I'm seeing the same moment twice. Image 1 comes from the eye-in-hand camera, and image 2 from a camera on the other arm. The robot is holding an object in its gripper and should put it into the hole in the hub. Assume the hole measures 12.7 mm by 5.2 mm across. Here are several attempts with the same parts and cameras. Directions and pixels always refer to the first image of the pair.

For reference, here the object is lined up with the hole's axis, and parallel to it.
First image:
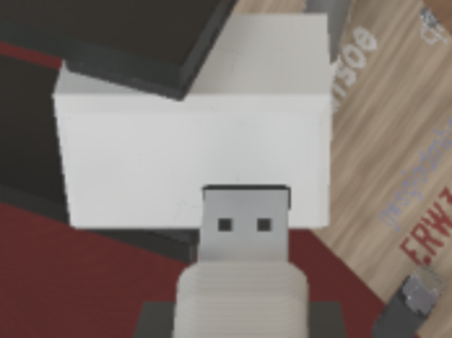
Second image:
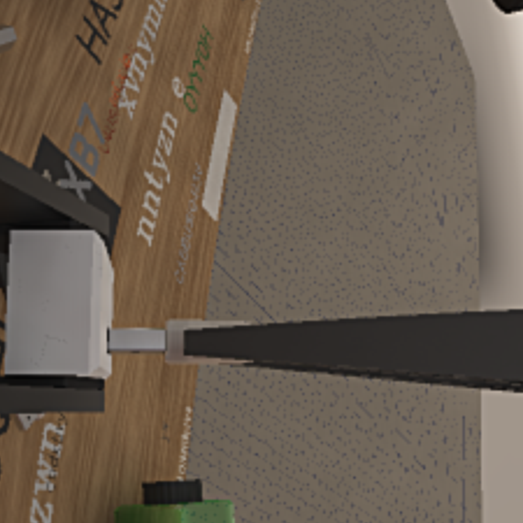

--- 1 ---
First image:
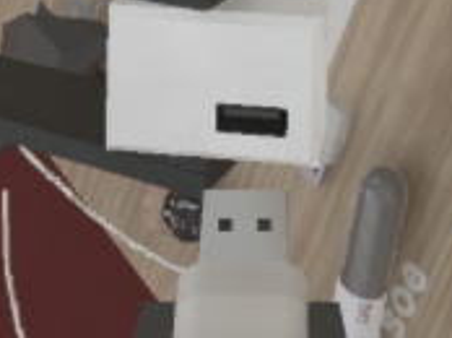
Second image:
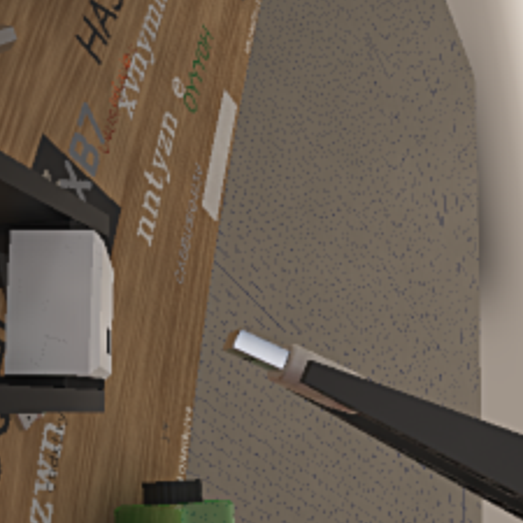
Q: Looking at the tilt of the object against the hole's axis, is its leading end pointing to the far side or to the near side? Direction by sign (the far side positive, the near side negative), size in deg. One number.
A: -21
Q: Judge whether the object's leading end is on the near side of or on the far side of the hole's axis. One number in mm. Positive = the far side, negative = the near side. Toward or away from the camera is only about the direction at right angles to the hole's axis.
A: -1.9
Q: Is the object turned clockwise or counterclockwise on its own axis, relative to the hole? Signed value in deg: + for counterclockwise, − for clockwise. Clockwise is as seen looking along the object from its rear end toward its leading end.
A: 0
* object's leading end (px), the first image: (246, 199)

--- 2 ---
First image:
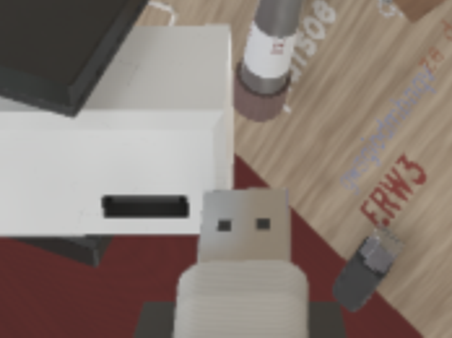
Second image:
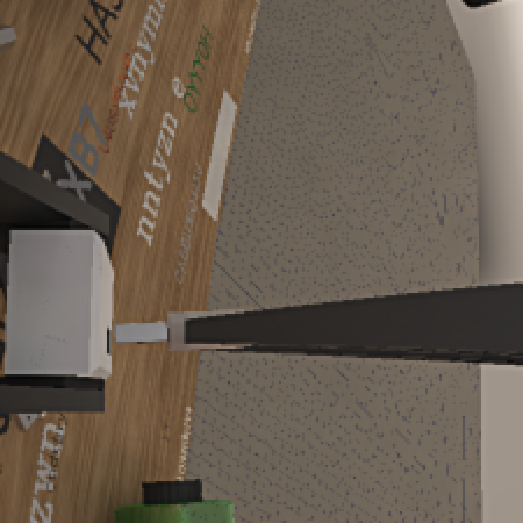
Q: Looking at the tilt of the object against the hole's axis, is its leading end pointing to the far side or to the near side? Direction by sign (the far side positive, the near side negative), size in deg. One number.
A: 3
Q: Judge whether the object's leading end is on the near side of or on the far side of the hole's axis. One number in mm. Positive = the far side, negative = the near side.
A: -4.2
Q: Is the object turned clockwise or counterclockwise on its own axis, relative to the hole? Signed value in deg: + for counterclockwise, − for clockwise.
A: 3
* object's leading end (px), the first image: (246, 199)

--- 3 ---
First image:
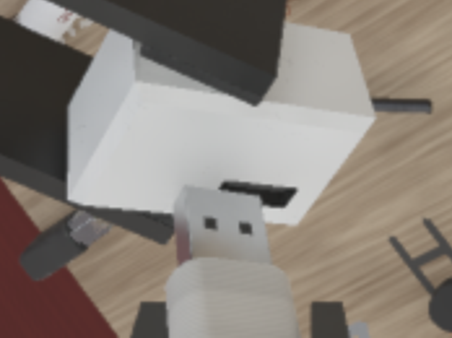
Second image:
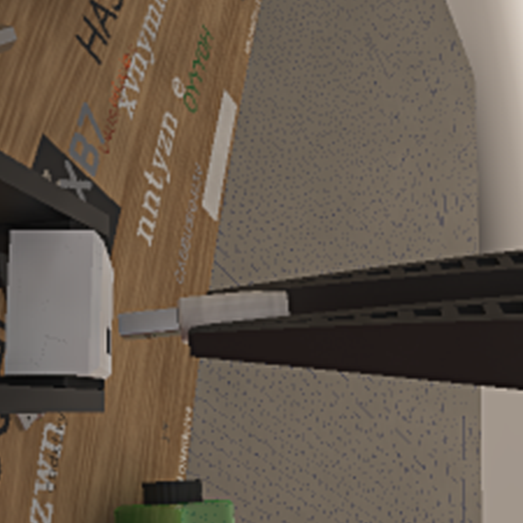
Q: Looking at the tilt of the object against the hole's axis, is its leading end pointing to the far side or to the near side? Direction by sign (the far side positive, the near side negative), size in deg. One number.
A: 7
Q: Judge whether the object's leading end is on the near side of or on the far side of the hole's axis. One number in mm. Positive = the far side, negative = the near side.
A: -5.8
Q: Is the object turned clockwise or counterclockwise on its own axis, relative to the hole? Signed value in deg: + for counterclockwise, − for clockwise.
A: 0
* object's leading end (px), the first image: (216, 200)
